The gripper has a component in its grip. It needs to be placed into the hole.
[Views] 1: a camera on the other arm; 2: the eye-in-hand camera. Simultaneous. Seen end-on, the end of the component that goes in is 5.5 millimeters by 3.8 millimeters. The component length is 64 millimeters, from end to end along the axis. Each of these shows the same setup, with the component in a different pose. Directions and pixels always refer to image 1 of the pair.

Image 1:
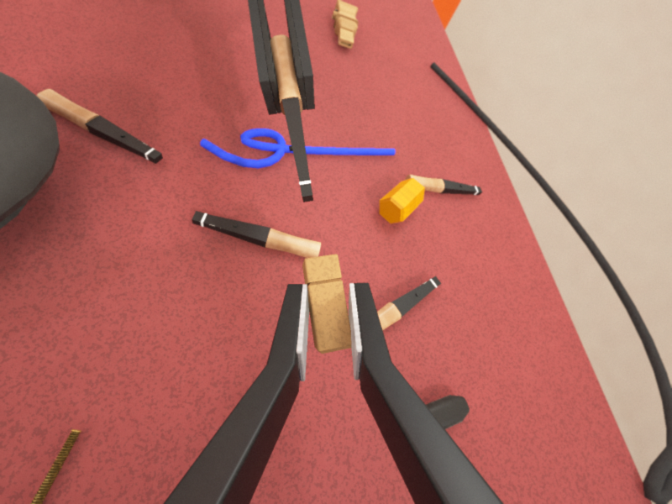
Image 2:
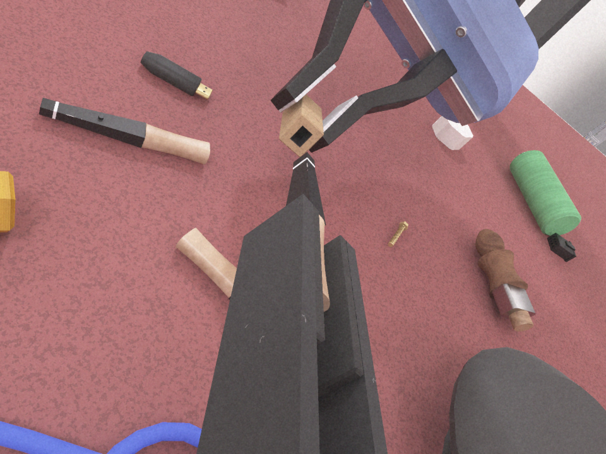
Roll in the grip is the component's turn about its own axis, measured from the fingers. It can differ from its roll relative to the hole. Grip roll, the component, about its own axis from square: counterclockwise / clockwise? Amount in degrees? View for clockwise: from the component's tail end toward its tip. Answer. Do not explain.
0 deg
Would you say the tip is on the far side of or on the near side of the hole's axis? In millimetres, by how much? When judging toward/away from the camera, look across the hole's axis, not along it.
near side, 1.1 mm
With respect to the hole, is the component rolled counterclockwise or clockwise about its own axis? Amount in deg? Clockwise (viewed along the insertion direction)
clockwise, 8 deg
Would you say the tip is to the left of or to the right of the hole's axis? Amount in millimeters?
left, 0.4 mm
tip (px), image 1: (307, 198)
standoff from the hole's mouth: 21.7 mm

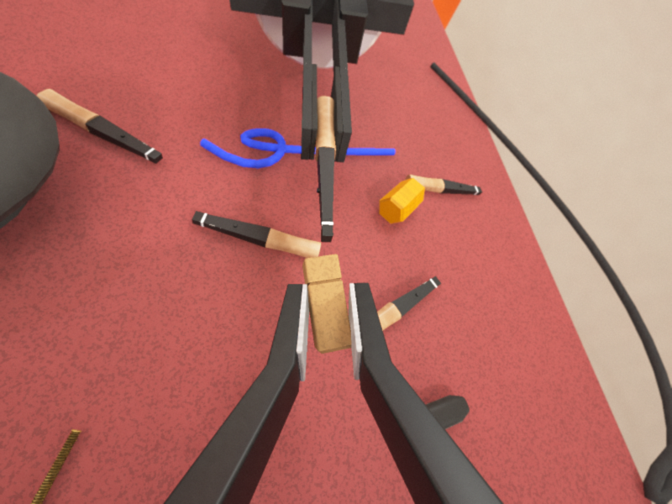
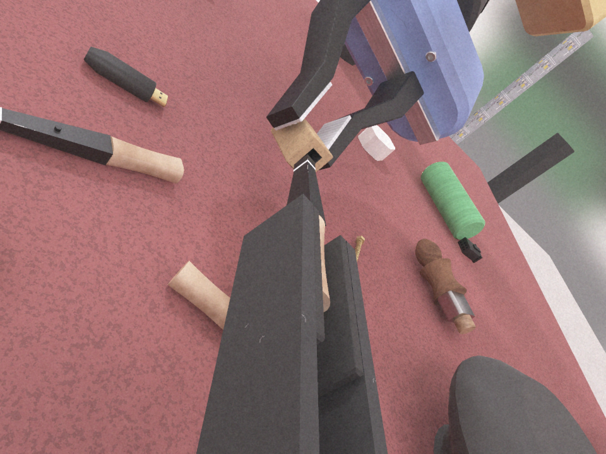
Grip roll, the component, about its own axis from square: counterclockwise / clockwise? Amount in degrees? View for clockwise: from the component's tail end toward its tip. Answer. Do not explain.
0 deg
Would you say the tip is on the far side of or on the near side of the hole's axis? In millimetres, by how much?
far side, 2.1 mm
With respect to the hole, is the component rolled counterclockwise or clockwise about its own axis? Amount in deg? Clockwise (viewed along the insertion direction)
0 deg
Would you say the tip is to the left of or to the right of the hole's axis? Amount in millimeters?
right, 3.8 mm
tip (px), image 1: (326, 239)
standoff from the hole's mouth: 7.1 mm

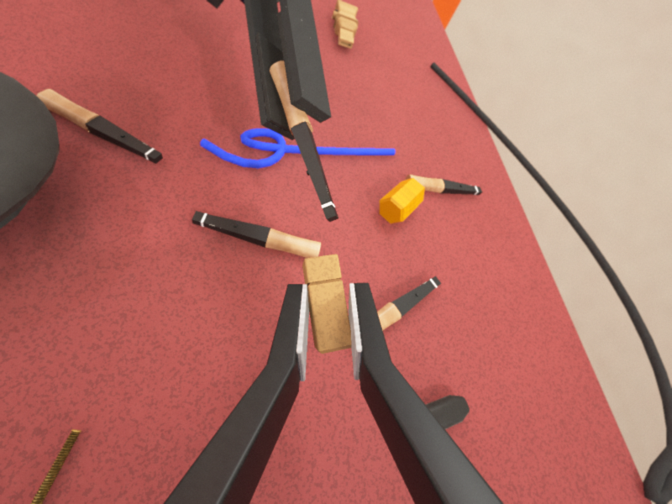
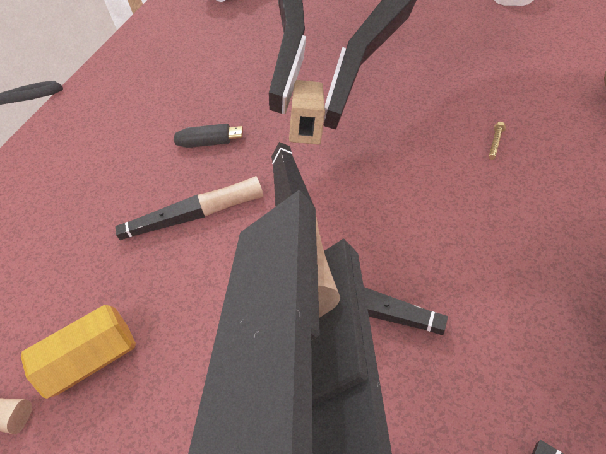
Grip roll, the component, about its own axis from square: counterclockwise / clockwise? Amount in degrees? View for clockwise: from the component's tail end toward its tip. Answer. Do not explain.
counterclockwise, 24 deg
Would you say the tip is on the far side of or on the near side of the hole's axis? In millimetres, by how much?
far side, 4.1 mm
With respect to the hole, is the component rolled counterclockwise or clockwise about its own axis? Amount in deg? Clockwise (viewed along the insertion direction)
clockwise, 22 deg
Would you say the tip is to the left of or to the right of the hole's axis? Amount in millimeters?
right, 7.1 mm
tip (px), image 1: (332, 219)
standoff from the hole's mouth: 14.6 mm

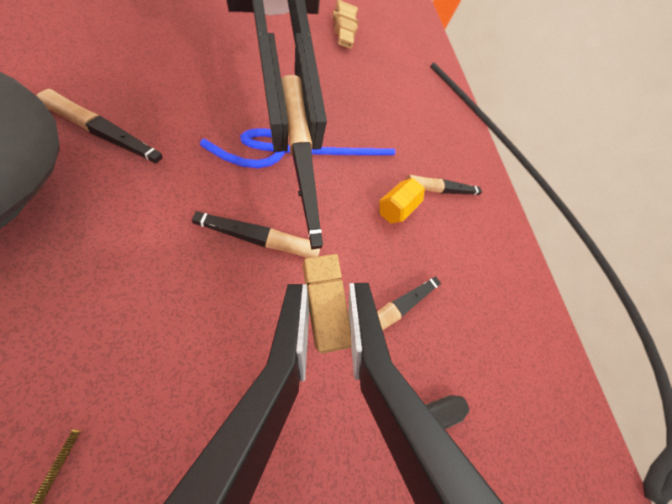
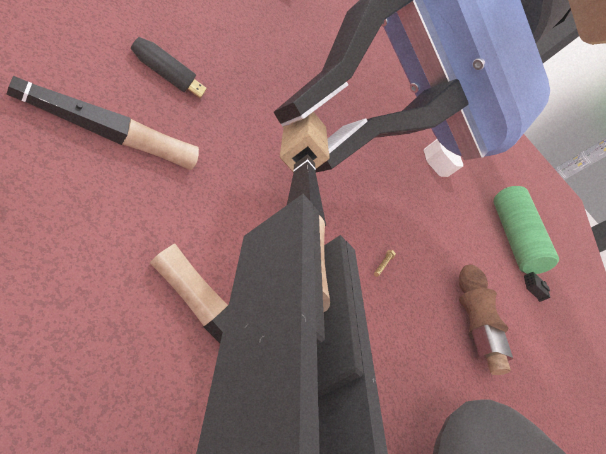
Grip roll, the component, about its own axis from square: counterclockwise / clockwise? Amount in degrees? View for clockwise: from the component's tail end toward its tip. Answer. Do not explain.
0 deg
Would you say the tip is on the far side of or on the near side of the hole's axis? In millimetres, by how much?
0.0 mm
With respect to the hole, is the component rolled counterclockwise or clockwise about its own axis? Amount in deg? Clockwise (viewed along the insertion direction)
0 deg
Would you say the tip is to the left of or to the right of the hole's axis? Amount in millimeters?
0.0 mm
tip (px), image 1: (317, 247)
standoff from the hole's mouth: 4.3 mm
